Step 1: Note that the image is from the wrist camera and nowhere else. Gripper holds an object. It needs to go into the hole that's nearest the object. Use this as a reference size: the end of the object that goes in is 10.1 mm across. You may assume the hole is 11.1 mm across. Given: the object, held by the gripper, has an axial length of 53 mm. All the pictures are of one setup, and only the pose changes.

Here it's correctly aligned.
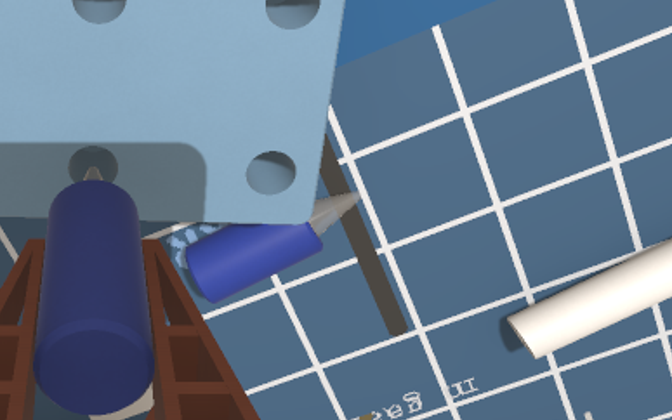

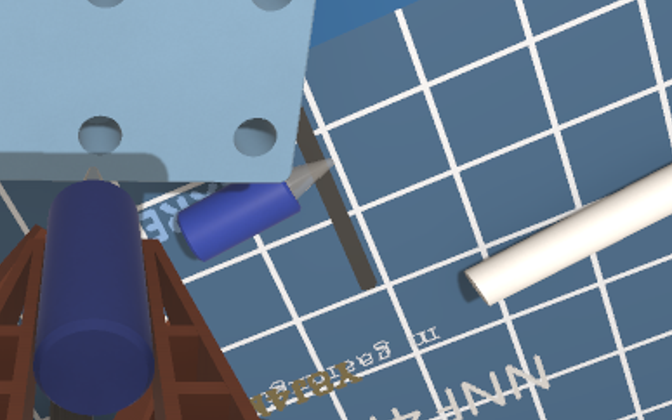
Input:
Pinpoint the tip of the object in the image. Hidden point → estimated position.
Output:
(93, 170)
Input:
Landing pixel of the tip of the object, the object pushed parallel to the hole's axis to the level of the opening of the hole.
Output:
(90, 124)

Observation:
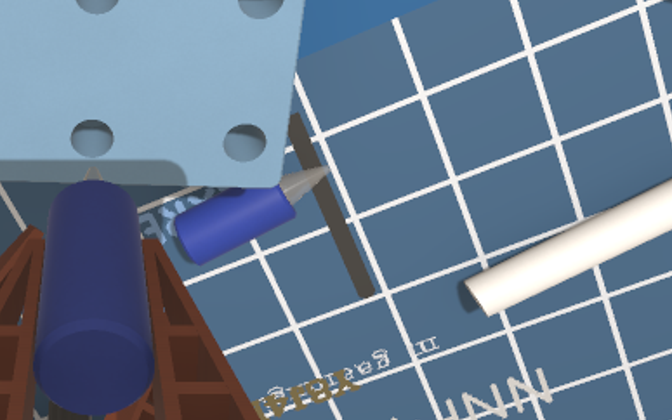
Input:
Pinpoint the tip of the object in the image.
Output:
(93, 170)
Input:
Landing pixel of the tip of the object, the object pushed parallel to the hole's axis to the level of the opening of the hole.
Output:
(93, 118)

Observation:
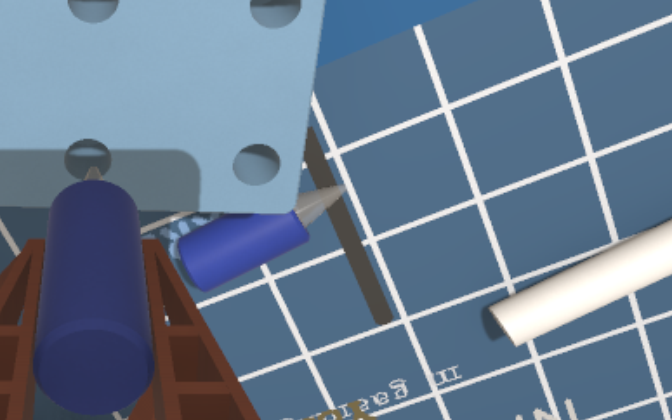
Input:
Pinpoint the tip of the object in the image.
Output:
(93, 170)
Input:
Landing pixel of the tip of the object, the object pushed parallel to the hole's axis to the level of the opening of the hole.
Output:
(93, 150)

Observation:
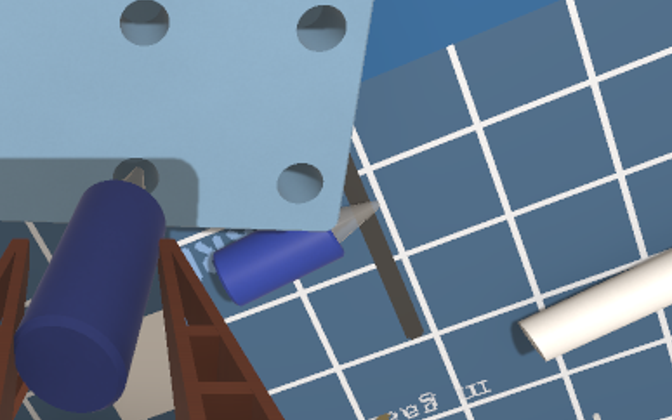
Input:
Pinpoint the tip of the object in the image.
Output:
(138, 171)
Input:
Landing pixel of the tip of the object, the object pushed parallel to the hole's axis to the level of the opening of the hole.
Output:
(135, 143)

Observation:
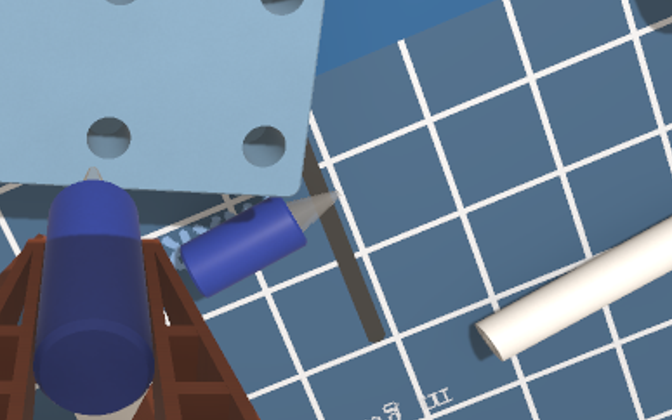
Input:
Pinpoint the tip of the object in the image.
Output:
(93, 170)
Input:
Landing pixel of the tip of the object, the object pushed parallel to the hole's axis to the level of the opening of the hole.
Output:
(90, 136)

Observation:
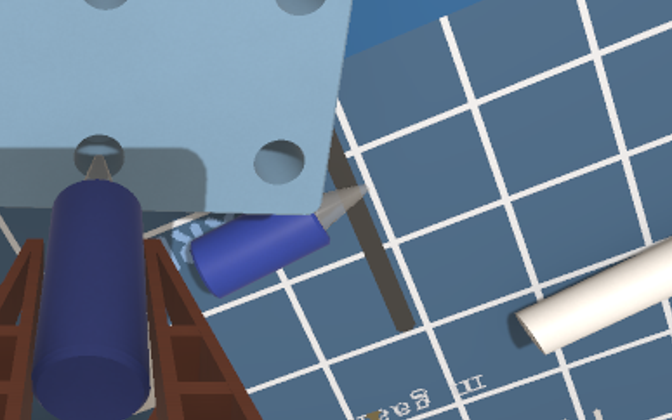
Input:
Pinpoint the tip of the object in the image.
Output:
(99, 158)
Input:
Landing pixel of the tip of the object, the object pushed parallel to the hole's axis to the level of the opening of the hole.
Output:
(99, 157)

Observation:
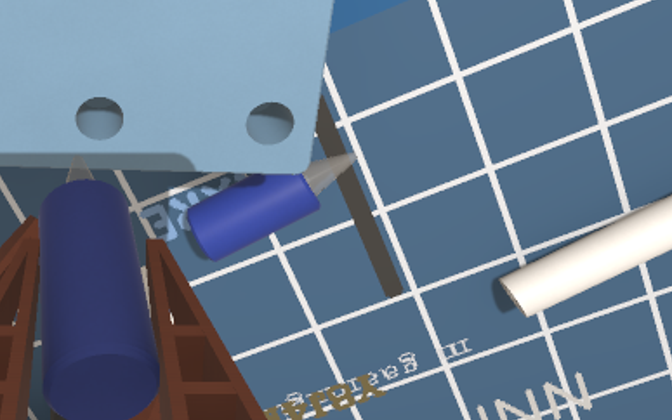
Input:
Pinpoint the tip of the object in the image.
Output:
(77, 158)
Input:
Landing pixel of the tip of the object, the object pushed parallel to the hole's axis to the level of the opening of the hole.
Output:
(78, 135)
